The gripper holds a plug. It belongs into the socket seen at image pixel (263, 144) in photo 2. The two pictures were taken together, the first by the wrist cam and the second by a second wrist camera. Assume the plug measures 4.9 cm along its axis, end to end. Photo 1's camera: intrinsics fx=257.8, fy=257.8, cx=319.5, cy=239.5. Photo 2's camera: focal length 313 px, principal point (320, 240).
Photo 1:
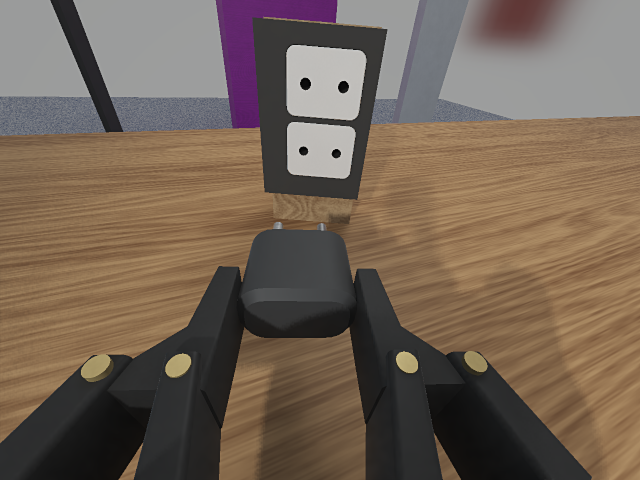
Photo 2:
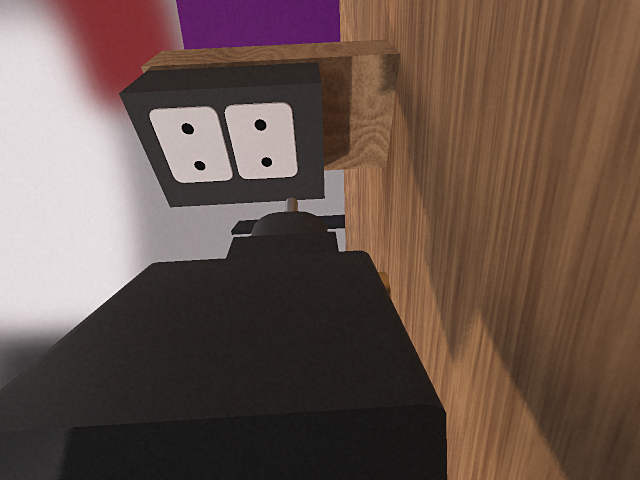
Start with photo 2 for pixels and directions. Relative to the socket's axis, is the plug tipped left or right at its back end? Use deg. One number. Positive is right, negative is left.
-1
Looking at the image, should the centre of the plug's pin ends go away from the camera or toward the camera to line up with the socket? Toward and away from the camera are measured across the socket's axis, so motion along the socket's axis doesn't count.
Toward
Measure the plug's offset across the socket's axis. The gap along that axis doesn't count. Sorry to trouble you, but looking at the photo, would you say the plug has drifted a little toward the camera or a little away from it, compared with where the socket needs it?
away
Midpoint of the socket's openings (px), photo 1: (319, 152)
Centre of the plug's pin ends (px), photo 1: (300, 226)
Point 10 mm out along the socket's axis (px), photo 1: (319, 158)
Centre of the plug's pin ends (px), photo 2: (294, 224)
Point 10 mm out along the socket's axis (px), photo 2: (262, 154)
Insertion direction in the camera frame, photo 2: [-0.05, -0.68, 0.73]
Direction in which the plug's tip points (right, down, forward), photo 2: [-0.05, -0.62, 0.79]
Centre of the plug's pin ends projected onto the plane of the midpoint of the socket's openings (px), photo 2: (295, 153)
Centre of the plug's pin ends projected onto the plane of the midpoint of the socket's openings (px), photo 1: (309, 175)
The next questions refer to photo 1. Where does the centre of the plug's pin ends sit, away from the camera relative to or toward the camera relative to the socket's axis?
Away
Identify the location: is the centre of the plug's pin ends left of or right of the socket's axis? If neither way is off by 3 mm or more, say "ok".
Left
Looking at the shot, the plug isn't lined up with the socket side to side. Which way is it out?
Left
